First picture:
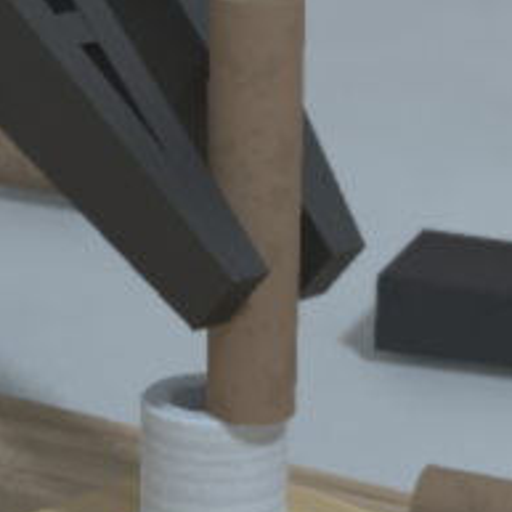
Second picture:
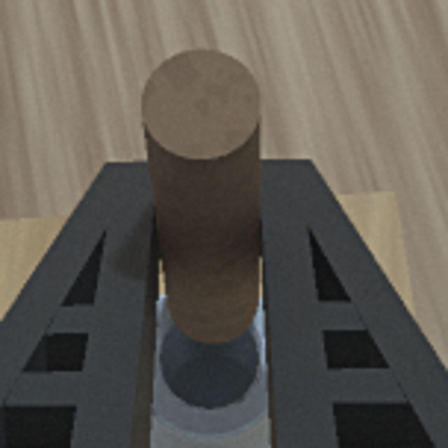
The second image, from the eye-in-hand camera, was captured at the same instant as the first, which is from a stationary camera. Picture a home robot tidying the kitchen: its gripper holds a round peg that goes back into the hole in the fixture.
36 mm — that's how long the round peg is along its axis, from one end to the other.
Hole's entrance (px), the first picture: (214, 396)
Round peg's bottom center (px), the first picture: (251, 409)
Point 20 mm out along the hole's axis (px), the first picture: (217, 174)
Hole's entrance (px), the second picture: (209, 355)
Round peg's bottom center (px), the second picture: (213, 296)
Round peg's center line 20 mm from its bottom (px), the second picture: (207, 201)
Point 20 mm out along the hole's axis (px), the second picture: (202, 267)
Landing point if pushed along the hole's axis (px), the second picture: (213, 297)
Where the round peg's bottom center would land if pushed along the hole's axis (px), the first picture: (251, 411)
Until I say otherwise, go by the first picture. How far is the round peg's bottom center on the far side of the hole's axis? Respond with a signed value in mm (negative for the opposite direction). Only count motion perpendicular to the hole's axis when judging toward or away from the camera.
-3.7
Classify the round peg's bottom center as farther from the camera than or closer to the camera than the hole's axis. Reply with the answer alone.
Closer
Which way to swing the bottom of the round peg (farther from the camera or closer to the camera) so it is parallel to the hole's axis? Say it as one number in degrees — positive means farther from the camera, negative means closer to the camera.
0
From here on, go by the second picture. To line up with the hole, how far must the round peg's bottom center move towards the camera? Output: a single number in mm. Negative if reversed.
4.8
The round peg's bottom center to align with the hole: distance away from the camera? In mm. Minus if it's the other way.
-4.8
